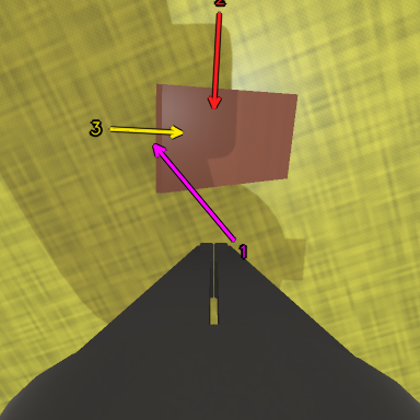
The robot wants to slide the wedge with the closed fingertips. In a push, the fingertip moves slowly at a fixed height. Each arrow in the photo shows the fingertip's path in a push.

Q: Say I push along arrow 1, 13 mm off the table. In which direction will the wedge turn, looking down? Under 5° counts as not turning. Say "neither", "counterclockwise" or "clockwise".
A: clockwise

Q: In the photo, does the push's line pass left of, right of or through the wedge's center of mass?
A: Left of it

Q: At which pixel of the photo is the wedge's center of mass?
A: (213, 136)

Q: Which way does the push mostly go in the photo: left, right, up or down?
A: up

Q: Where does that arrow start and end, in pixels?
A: From (233, 239) to (155, 145)
